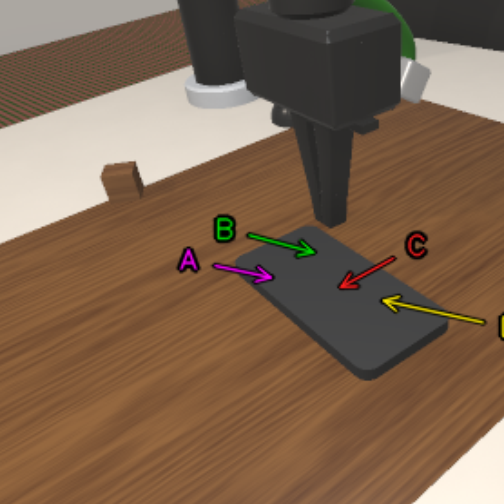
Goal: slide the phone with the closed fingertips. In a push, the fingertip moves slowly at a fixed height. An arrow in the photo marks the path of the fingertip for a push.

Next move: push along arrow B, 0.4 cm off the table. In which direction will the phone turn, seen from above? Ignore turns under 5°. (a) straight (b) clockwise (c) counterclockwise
b

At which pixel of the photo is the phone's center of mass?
(333, 291)
